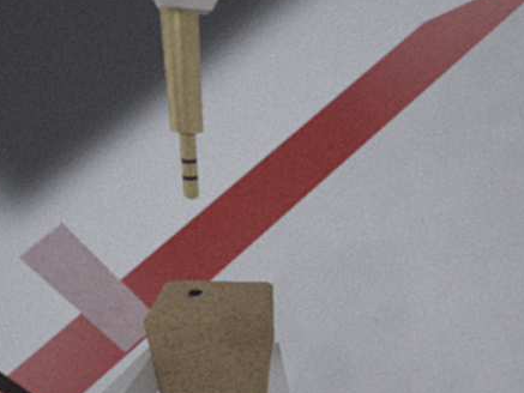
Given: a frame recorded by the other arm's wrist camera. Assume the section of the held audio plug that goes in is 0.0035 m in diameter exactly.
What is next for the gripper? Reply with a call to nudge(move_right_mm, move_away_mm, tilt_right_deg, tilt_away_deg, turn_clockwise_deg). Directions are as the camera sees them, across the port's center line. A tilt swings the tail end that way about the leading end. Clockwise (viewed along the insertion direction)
nudge(-2.1, 8.6, -3, 0, 0)

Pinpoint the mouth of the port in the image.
[195, 293]

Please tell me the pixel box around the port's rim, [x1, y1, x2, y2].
[187, 289, 203, 296]

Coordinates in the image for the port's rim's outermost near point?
[195, 296]

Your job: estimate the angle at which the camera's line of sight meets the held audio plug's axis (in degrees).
74.7 degrees

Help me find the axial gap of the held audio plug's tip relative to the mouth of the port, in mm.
29 mm

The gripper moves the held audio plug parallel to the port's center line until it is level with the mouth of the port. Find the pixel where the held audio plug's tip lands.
[205, 307]
